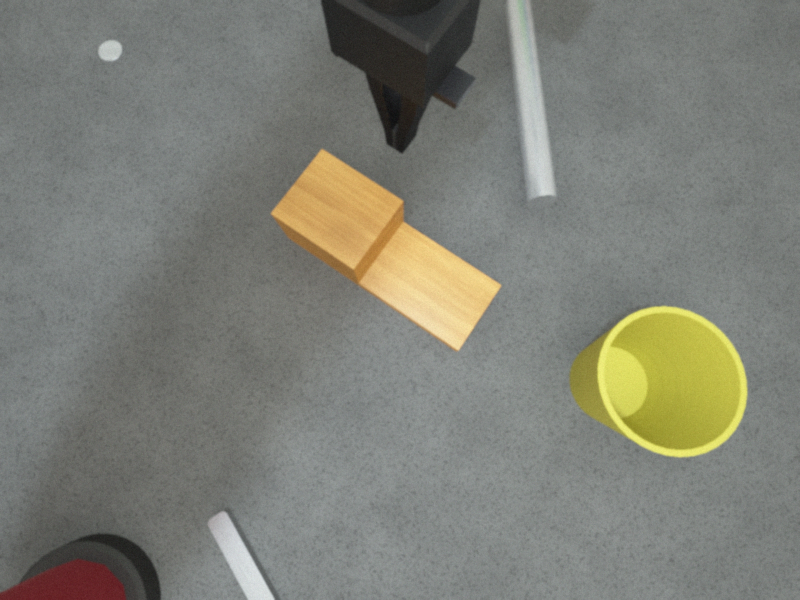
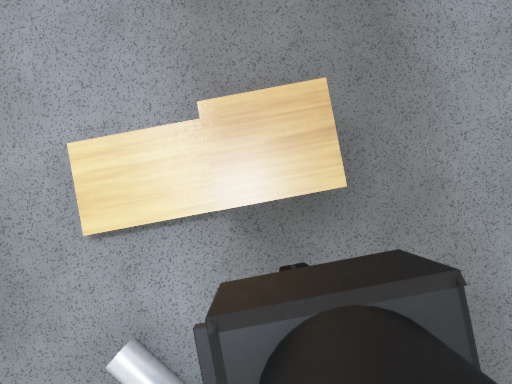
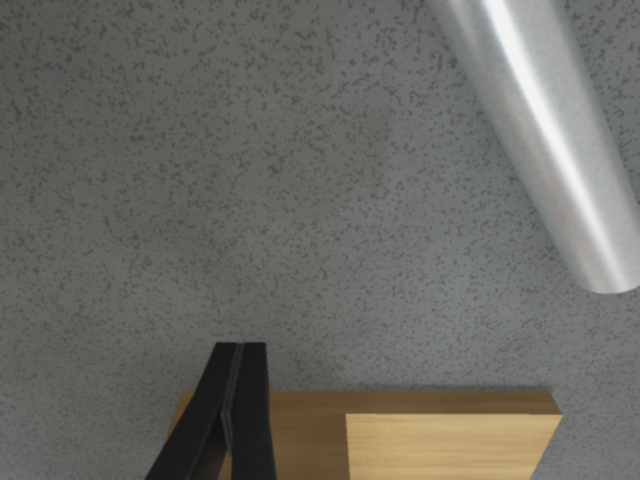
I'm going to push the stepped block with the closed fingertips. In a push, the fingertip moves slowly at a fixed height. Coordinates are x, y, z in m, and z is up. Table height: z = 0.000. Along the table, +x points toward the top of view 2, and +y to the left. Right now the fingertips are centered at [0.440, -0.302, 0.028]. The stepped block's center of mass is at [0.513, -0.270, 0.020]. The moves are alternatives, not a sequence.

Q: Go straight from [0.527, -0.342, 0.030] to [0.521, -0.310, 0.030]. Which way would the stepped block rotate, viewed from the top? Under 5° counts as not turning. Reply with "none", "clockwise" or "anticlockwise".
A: none

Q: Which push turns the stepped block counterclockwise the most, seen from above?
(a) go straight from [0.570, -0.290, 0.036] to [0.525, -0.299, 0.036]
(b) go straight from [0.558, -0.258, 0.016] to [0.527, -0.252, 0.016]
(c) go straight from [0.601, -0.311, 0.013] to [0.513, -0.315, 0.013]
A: (b)

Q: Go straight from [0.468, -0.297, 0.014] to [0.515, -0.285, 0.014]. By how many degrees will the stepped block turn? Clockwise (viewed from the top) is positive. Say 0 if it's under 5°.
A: -10

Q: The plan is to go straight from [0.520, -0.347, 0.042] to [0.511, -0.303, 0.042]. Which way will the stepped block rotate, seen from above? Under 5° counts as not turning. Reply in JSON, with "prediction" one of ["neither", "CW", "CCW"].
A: {"prediction": "neither"}

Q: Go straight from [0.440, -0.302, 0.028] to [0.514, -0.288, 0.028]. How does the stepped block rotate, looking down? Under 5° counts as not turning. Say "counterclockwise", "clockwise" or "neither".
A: counterclockwise

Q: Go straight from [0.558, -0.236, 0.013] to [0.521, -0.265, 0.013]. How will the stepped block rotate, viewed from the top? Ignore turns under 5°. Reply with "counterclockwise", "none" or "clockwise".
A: none
